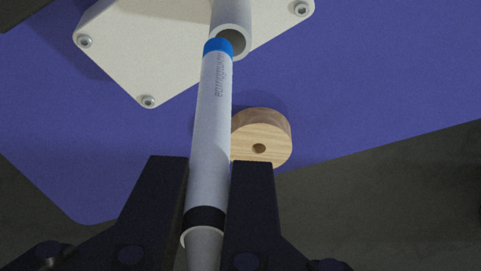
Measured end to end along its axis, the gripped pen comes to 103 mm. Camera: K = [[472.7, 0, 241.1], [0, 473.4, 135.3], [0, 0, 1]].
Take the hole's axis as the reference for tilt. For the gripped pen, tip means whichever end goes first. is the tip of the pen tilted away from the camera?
yes
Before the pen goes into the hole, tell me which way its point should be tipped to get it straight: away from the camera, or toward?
Toward
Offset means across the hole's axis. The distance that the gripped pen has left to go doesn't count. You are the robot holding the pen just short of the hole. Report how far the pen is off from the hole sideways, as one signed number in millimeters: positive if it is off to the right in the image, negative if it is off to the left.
-4 mm
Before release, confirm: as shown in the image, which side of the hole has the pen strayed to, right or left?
Left
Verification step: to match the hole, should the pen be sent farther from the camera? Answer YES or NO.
YES
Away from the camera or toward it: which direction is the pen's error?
Toward the camera.
